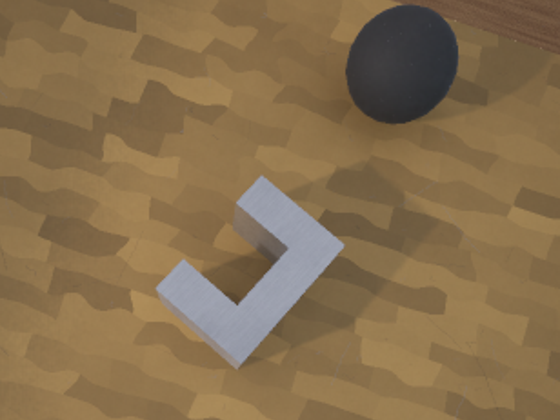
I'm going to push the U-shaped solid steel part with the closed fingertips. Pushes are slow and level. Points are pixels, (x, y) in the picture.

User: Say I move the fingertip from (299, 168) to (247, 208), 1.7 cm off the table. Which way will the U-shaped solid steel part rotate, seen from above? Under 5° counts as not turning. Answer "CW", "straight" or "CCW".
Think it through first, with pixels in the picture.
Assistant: In the picture, it goes mostly left.
The center of mass is at (255, 282).
The push's line passes above the center of mass.
Pushing left, above the center of mass, turns it counterclockwise.
Answer: CCW
